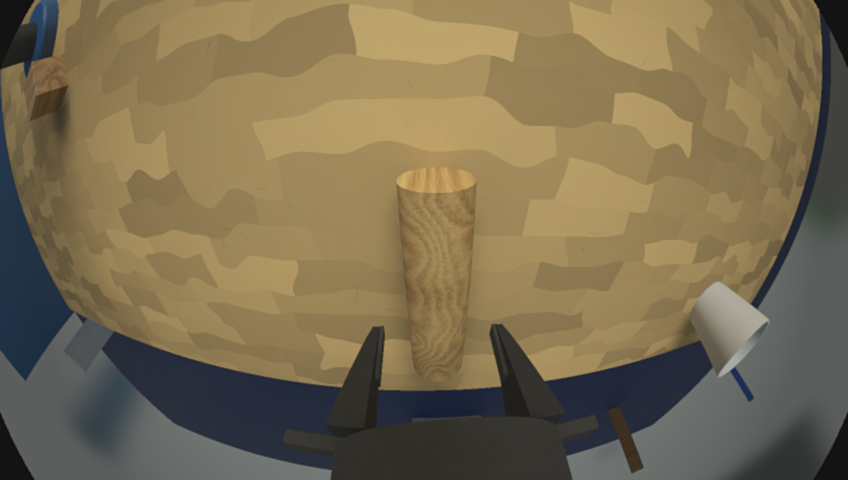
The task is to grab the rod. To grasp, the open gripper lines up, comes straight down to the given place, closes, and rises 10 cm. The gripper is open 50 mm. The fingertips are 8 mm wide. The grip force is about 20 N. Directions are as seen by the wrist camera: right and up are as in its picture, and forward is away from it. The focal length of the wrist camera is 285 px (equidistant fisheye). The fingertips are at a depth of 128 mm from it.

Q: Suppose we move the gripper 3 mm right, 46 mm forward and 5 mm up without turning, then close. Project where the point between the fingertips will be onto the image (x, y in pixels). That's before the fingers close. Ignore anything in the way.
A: [439, 300]

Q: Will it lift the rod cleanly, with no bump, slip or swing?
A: Yes.

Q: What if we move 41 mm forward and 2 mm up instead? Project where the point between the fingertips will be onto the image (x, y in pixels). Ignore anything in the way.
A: [434, 306]

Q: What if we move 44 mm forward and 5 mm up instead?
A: [434, 300]

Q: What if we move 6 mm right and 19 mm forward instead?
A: [448, 319]

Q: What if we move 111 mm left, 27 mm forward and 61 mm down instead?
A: [271, 391]

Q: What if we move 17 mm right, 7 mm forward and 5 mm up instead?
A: [472, 316]
